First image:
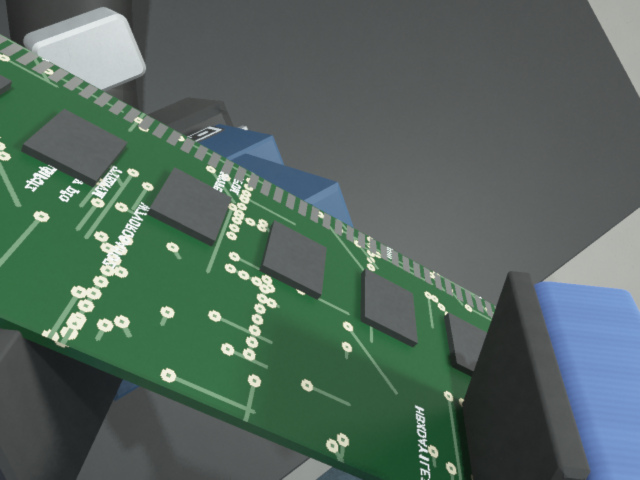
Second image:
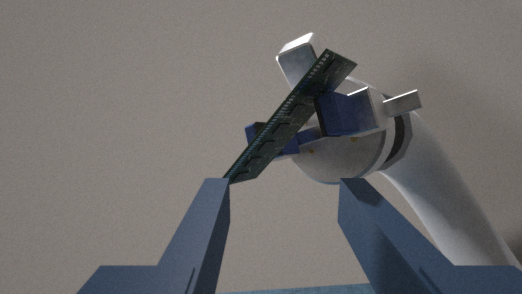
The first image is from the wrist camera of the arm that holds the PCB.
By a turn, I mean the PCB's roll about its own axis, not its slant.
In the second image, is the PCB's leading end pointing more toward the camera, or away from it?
Toward
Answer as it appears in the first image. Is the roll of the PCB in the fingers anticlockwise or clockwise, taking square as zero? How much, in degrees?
27 degrees clockwise
